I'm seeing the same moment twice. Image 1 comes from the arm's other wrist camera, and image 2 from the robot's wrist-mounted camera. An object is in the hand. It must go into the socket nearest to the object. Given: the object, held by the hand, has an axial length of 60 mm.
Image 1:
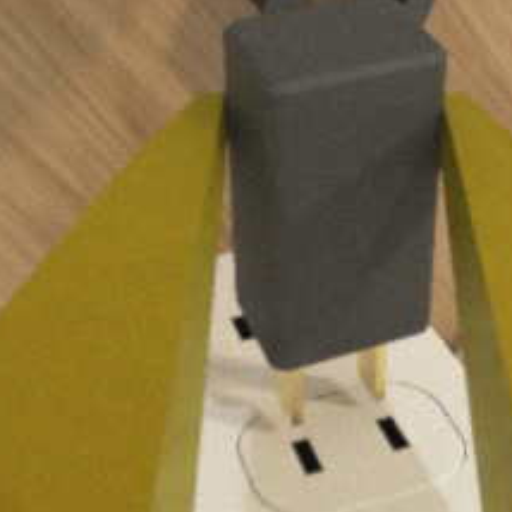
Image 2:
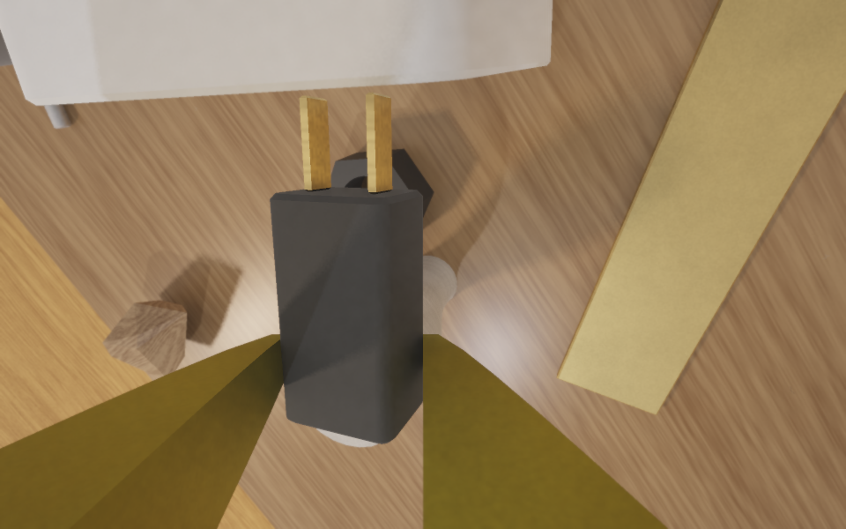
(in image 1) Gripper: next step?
Swing the object's rear end 3.3° left and 8.8° away from the camera, pivoting on its tip. Roll it 3.1° clockwise, as seen from its rear end. Shift the object 2.3 mm right and 7.4 mm toward the camera. Then guide it straight in.

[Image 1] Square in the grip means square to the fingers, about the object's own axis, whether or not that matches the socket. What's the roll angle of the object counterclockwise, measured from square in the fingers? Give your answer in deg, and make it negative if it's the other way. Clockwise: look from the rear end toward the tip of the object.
21.8
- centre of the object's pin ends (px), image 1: (330, 399)
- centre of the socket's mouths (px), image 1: (350, 444)
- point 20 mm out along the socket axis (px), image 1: (342, 323)
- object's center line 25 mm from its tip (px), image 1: (331, 264)
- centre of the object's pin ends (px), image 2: (345, 95)
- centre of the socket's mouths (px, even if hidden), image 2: (319, 83)
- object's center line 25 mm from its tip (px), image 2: (350, 240)
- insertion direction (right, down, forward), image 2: [-0.06, -0.92, -0.38]
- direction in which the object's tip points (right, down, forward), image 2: [0.00, -0.97, -0.24]
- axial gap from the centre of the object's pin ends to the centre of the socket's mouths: 2.3 mm
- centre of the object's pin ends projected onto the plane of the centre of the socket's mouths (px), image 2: (343, 81)
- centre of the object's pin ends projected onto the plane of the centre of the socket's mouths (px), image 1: (331, 412)
